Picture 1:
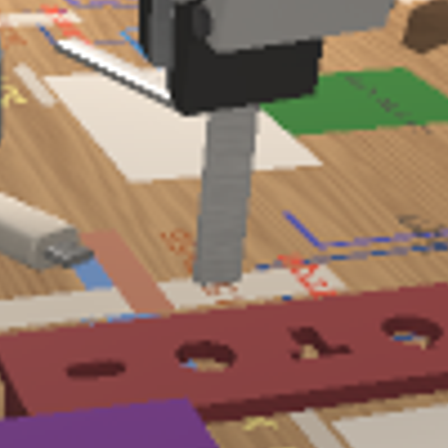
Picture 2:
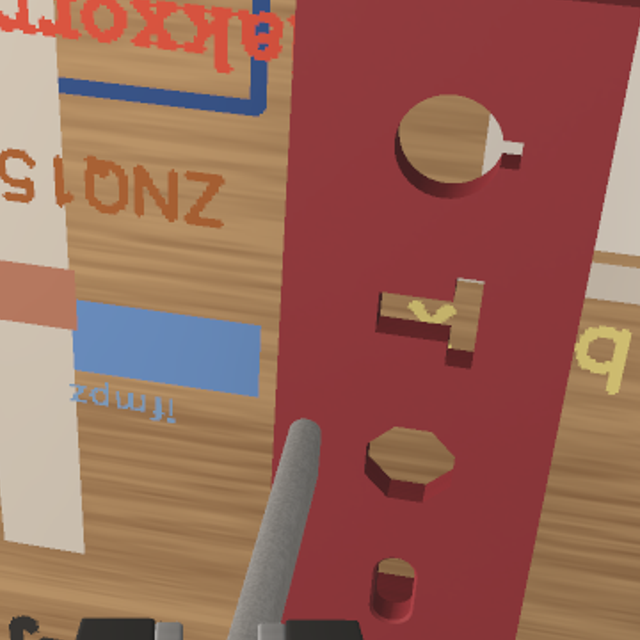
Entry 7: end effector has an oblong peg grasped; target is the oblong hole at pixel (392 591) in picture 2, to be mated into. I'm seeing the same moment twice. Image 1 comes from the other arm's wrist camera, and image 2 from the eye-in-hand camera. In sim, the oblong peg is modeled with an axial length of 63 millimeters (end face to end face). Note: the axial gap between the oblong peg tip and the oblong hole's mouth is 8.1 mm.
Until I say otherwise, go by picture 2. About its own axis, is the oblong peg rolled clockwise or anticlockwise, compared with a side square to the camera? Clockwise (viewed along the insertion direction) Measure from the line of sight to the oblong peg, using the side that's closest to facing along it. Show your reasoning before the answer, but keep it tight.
Across its tip, its midline runs from (288, 449) to (319, 453)
Square to the camera, that would run from (288, 447) to (319, 455)
So it's rolled about 9° anticlockwise
Final answer: anticlockwise
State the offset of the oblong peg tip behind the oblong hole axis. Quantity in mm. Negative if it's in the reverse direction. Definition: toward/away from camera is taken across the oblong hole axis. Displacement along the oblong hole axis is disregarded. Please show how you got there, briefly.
Picture 2: tip at (304, 451), oblong hole at (392, 591)
Picture 1: tip at (216, 280), oblong hole at (96, 369)
Let g be the gap along the axis, d the offset away from picture 2's camera, and s the offset to the right in picture 2
s ≈ -13.9 mm
In picture 2 it looks -12.7 mm out along the axis: 0.66 g + 0.75 d + 0.05 s = -12.7
In picture 1 it looks 15.7 mm out along the axis: 0.88 g - 0.09 d - 0.47 s = 15.7
Solving: g = 8.1 mm, d = -23.1 mm
Final answer: -23.1
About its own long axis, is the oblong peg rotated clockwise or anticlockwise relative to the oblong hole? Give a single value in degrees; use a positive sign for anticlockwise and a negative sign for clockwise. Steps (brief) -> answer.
Across its tip, its midline runs from (288, 449) to (319, 453)
Matched to the oblong hole, that would run from (288, 449) to (319, 453)
So it's rolled about 0°
Final answer: 0
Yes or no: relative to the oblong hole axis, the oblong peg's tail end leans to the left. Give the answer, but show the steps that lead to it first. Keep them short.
Tip at (304, 451)
20 mm back along its center line: (272, 565)
If it were straight, that would be at (265, 569)
The difference has a component of 6.6 px to the right
At about 10.36 px/mm, that's 6.6 / 10.36 = 0.6 mm
Its tail end leans asin(0.6 / 20) = 2° that way, so its tip points to the left
Final answer: no
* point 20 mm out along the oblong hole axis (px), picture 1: (99, 258)
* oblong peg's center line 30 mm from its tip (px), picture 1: (232, 119)
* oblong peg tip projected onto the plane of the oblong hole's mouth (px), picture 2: (317, 410)
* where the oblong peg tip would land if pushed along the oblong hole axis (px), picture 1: (214, 322)
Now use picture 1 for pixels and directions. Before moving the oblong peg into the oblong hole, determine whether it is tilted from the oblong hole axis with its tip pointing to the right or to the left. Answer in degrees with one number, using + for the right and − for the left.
-2
